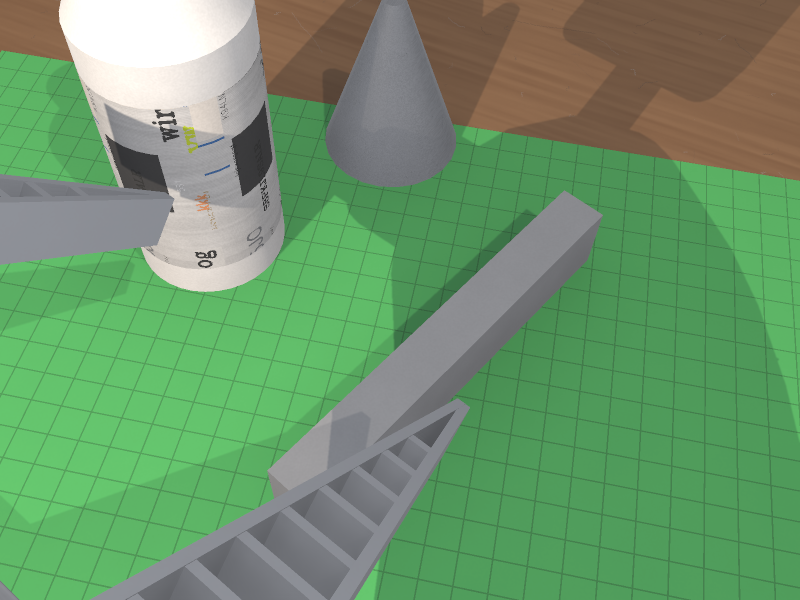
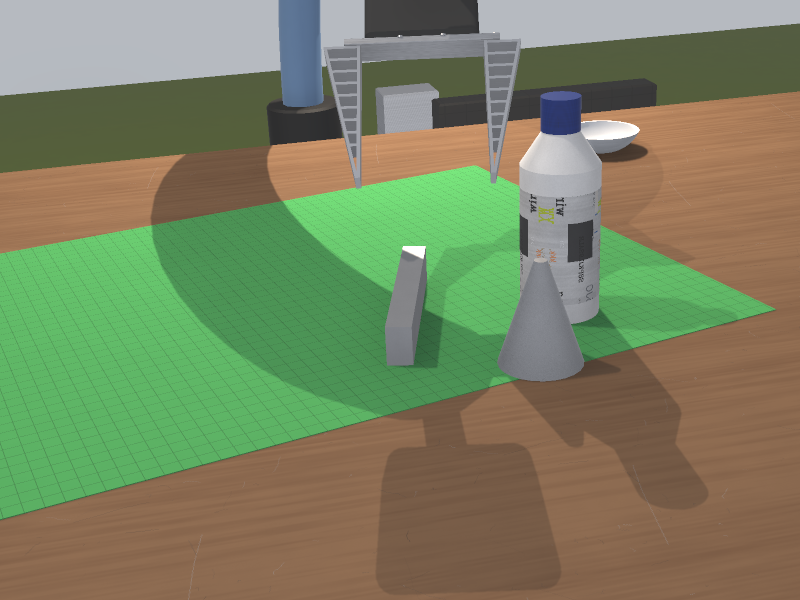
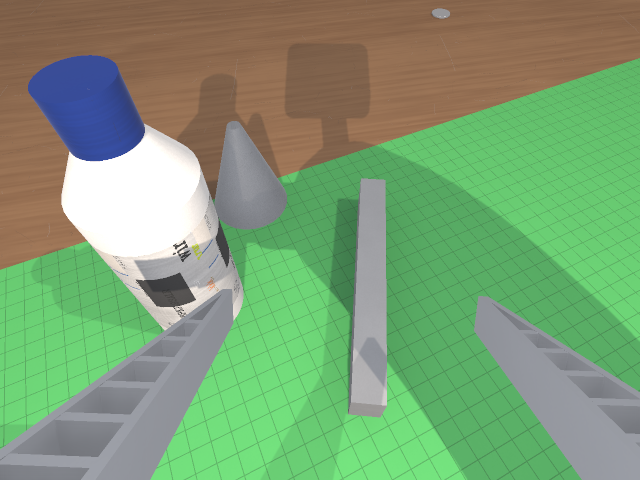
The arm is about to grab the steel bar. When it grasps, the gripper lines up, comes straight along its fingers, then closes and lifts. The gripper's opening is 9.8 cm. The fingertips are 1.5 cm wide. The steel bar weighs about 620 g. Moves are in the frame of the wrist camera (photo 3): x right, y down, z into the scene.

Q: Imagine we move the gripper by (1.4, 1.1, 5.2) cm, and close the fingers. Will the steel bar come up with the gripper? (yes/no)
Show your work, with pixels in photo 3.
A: Open fingertips: (279, 310) and (462, 315)
Their height above the table: 4.0 cm
Way in: clear.
Between the pads: nothing. They close 0.7 cm to the side of it.
Answer: no

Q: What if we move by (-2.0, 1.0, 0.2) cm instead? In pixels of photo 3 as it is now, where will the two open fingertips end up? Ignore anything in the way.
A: (186, 328) and (425, 336)

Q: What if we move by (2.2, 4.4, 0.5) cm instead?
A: (286, 408) and (522, 417)

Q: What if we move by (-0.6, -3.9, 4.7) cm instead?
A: (242, 217) and (428, 221)

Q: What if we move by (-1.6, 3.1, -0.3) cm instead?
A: (190, 384) and (438, 393)

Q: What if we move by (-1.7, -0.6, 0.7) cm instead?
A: (196, 289) and (428, 296)

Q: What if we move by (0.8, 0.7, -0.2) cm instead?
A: (252, 325) and (499, 333)

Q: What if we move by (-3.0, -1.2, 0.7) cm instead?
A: (165, 274) and (397, 280)
